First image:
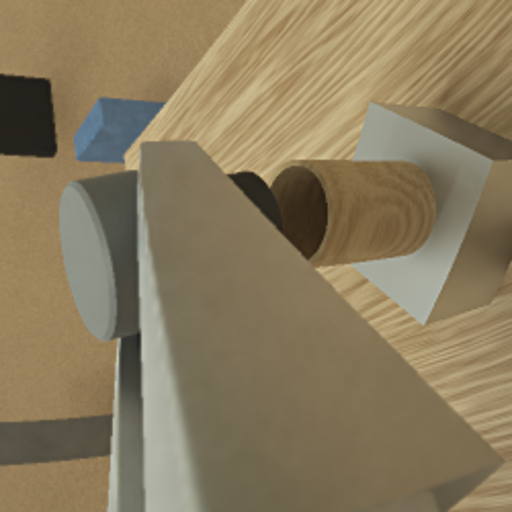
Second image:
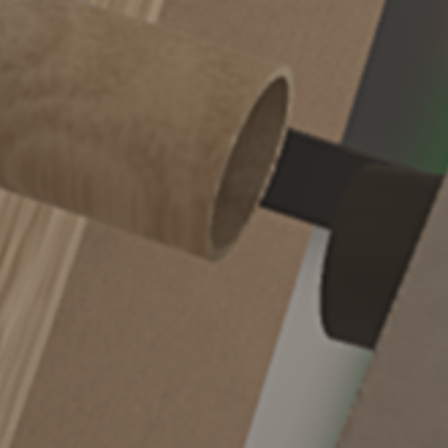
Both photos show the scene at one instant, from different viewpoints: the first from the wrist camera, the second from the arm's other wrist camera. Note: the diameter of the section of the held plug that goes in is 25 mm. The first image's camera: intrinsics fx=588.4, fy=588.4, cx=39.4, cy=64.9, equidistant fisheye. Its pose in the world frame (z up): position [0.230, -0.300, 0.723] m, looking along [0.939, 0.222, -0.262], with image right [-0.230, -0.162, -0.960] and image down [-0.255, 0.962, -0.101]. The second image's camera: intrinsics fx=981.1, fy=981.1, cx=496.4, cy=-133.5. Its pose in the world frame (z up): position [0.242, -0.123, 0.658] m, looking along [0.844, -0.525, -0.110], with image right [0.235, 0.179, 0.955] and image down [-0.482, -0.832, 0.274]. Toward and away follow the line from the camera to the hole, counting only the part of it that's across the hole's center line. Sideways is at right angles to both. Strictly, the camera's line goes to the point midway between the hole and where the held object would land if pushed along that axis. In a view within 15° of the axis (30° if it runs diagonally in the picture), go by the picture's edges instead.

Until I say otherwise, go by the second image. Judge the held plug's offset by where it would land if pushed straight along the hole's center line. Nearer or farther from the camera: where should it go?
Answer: farther
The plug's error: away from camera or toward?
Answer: Toward the camera.
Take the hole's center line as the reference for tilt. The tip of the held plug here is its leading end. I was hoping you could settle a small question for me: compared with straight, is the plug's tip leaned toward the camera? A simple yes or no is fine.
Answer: No
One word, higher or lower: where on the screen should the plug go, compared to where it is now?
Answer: higher
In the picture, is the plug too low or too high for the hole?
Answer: It's too low in the picture.
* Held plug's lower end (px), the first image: (253, 220)
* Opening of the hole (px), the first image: (294, 214)
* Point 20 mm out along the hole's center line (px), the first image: (232, 217)
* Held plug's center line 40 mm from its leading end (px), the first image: (92, 260)
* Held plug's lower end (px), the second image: (354, 249)
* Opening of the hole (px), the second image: (252, 161)
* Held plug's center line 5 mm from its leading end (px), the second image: (387, 256)
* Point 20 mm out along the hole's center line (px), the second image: (379, 203)
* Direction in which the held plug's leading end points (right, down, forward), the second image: [-0.96, -0.10, 0.25]
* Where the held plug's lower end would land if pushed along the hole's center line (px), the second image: (231, 207)
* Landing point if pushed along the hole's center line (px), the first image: (312, 217)
